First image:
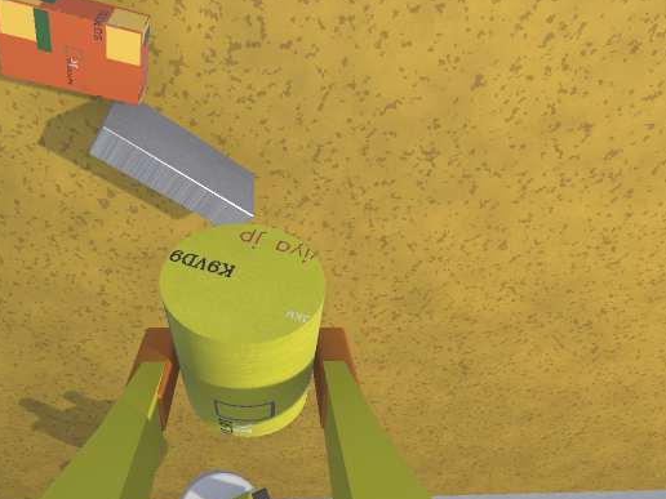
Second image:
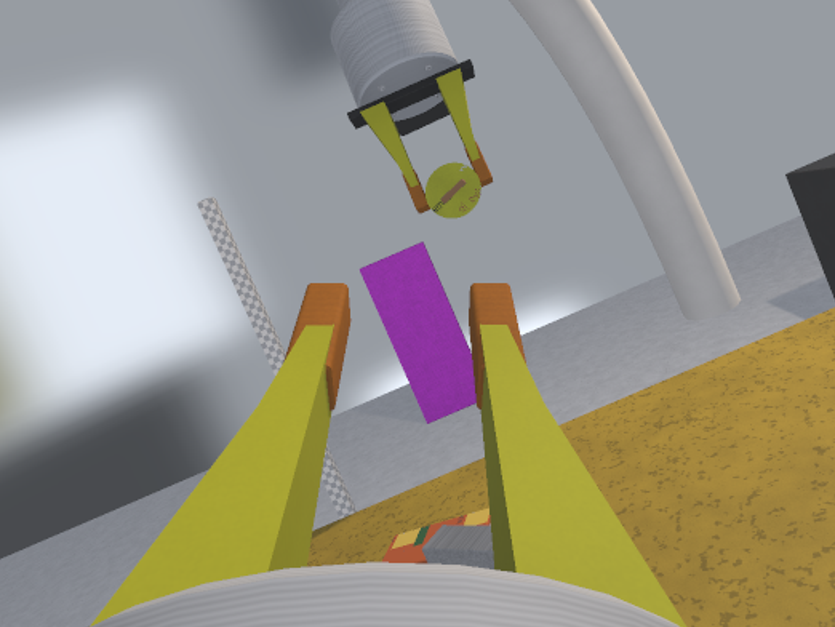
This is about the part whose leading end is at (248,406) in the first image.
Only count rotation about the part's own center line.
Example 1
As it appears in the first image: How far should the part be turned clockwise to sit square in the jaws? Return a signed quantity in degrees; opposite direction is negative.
-20
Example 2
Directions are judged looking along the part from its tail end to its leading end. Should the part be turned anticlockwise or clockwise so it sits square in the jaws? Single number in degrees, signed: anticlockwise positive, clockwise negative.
+20
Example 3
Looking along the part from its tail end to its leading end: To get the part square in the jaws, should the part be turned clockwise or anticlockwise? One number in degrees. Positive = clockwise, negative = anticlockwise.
-20
